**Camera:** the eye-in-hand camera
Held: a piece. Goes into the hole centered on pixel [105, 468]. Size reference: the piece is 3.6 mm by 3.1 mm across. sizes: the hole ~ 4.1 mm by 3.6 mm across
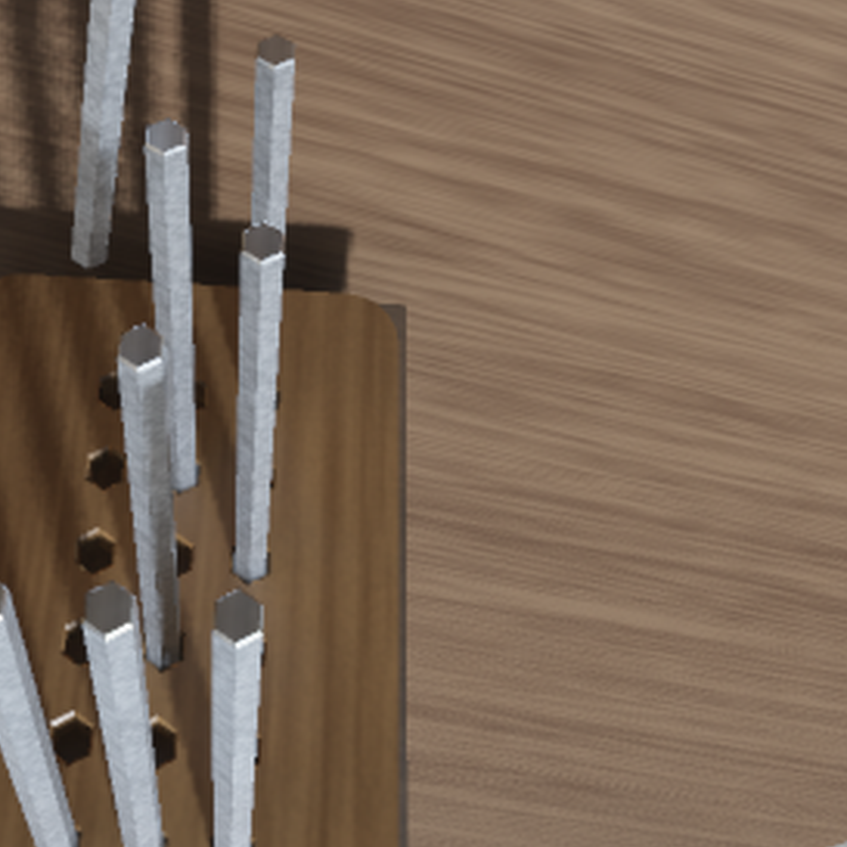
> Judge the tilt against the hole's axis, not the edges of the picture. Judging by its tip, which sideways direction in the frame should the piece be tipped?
Right
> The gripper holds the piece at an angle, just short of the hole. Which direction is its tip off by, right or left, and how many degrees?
Left, 6 degrees
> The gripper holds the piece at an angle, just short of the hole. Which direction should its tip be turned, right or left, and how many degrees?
Right, 6 degrees
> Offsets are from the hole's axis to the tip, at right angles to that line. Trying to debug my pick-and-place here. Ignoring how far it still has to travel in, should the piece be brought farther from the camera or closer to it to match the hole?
Closer
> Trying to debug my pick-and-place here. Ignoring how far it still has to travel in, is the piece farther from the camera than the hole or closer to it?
Farther
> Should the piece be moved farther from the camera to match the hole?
No
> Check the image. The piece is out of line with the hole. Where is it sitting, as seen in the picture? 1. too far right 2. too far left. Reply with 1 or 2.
1
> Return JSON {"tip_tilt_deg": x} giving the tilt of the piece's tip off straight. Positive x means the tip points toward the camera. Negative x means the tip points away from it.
{"tip_tilt_deg": -2}
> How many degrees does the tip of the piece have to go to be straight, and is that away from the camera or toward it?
2°, toward the camera
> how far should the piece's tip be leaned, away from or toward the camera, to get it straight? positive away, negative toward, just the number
-2°
